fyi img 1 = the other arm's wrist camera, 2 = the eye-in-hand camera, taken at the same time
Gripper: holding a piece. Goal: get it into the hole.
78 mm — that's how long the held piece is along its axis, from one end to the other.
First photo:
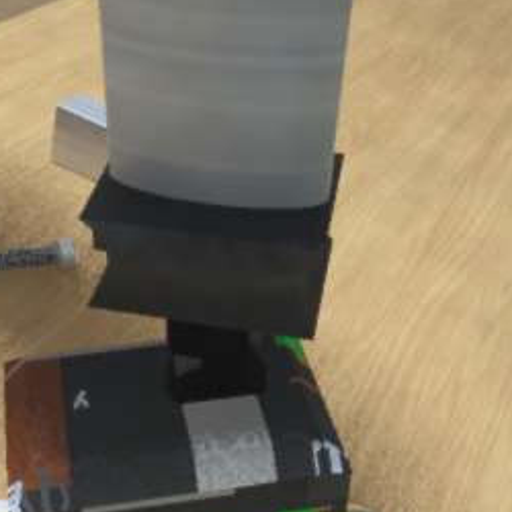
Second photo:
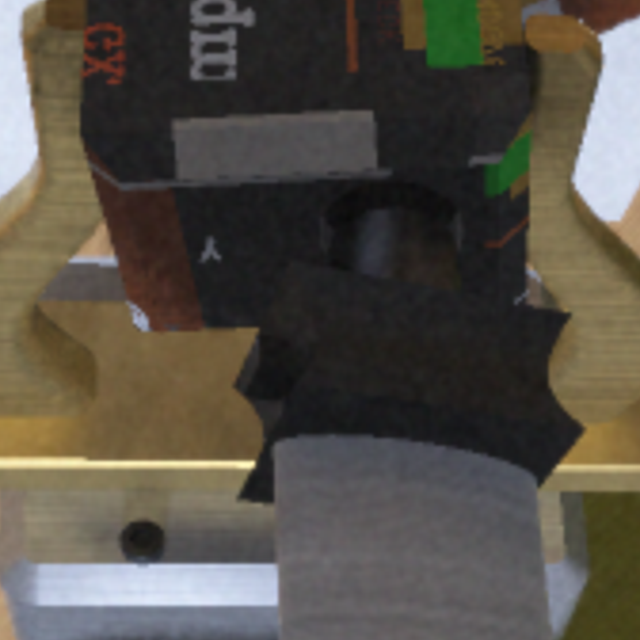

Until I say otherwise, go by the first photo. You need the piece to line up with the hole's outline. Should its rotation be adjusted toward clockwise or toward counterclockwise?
It should be adjusted toward counterclockwise.
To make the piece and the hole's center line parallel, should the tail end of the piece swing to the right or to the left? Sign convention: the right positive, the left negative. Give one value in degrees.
-1
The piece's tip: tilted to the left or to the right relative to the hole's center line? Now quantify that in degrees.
1° left
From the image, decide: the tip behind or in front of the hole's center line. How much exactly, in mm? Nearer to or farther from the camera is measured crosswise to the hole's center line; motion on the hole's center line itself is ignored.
2 mm behind
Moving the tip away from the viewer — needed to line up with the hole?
No
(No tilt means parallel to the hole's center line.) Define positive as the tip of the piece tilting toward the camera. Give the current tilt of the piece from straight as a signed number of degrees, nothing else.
-2
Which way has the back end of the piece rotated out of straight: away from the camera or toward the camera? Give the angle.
Toward the camera, 2°
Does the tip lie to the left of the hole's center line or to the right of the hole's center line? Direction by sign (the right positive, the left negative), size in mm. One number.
0
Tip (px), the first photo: (213, 343)
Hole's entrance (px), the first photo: (215, 376)
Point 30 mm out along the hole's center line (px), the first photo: (215, 102)
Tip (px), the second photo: (392, 248)
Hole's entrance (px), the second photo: (391, 232)
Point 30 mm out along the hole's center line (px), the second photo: (409, 572)
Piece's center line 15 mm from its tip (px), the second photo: (404, 419)
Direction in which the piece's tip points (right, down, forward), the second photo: [-0.08, -0.91, 0.41]
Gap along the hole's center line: 3 mm
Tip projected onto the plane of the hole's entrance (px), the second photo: (390, 217)
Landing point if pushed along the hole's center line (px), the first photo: (213, 365)
